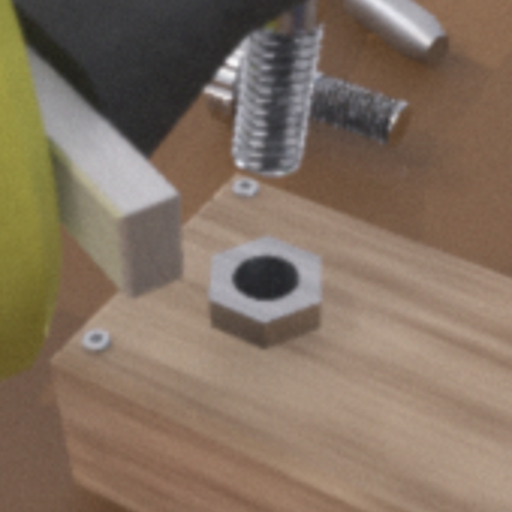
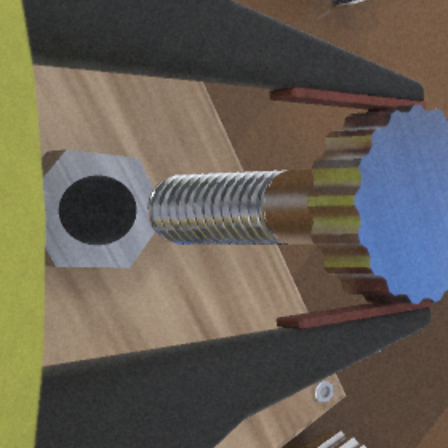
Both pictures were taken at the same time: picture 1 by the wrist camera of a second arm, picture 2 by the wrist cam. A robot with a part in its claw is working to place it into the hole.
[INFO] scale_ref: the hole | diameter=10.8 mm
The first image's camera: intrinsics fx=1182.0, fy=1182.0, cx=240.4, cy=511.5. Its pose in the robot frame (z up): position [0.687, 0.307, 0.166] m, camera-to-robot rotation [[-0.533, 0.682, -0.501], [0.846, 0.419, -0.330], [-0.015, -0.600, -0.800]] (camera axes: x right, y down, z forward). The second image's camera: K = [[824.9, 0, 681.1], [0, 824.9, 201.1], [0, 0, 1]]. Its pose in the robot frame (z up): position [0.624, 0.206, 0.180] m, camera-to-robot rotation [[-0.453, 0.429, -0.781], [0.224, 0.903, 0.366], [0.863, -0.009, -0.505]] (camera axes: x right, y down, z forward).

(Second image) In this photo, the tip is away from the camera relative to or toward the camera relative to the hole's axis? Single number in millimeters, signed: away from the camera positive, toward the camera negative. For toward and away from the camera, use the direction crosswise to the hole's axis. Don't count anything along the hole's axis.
0.0

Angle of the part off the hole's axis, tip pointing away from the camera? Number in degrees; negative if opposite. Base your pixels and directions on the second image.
-9

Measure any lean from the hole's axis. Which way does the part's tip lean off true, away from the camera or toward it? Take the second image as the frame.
Toward
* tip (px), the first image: [266, 159]
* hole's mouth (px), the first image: [266, 277]
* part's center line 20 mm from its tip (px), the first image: [285, 23]
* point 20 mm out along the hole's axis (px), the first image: [266, 172]
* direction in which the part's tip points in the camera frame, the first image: [-0.11, 0.67, 0.74]
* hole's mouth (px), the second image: [99, 210]
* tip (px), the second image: [179, 209]
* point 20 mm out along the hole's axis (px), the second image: [170, 209]
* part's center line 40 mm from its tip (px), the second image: [411, 204]
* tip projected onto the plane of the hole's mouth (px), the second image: [99, 210]
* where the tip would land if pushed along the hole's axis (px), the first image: [265, 277]

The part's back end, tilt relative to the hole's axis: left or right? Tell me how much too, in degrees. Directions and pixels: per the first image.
right, 7 deg

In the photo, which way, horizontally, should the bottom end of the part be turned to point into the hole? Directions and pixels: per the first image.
Right
